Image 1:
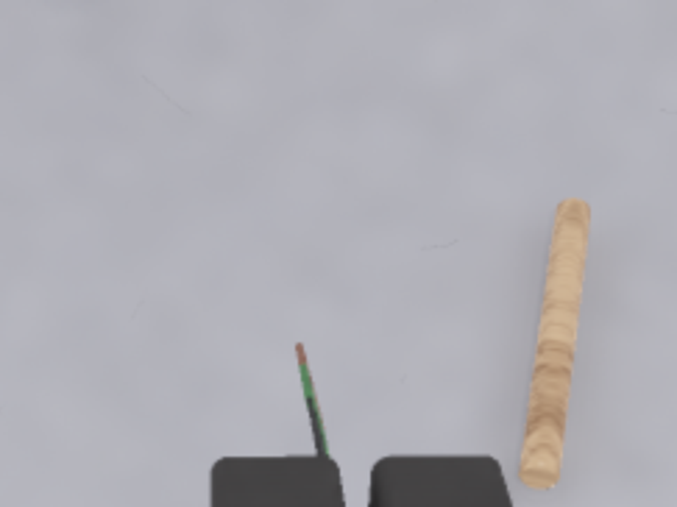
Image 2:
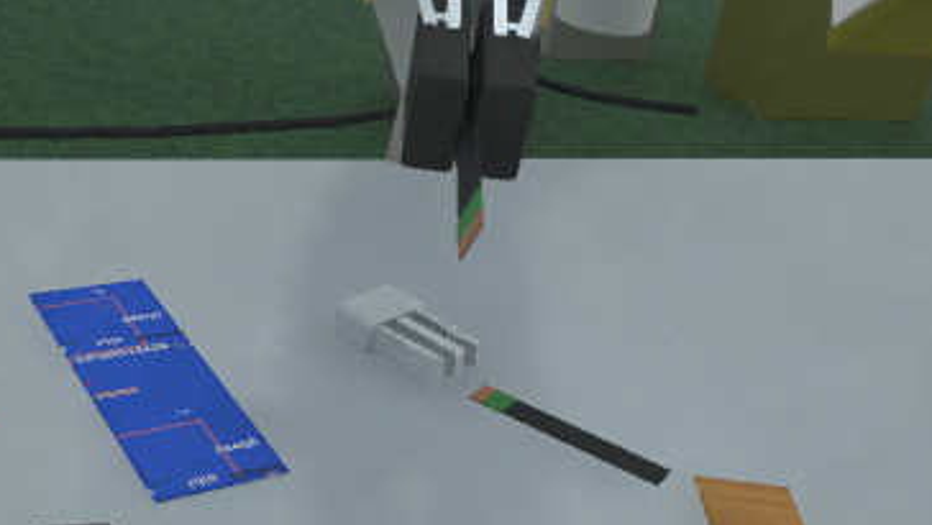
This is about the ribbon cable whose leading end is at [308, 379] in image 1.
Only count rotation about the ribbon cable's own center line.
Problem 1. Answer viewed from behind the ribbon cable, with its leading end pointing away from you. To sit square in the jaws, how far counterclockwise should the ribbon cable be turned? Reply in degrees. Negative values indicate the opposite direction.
-15.6
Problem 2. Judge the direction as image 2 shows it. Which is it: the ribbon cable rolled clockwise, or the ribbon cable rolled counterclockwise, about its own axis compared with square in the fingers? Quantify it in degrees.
clockwise, 15.6 degrees
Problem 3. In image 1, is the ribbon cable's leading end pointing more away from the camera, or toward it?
away
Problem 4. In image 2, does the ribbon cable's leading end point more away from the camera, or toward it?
toward
